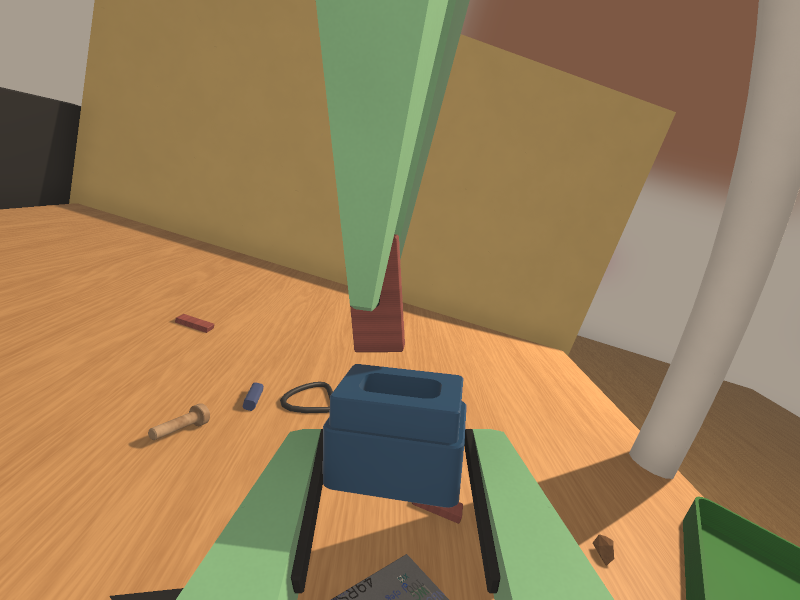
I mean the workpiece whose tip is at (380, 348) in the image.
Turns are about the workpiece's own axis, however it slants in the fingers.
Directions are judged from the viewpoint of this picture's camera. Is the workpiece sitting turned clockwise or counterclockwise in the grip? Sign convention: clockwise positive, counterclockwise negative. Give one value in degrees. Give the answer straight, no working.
-2.7
